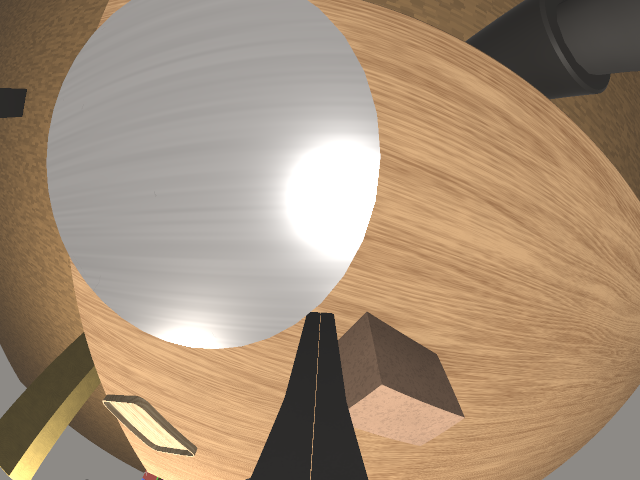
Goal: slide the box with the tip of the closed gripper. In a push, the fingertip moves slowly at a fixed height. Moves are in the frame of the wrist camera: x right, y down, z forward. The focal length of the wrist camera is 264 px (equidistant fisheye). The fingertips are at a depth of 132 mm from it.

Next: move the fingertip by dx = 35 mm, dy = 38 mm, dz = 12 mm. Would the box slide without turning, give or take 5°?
Yes
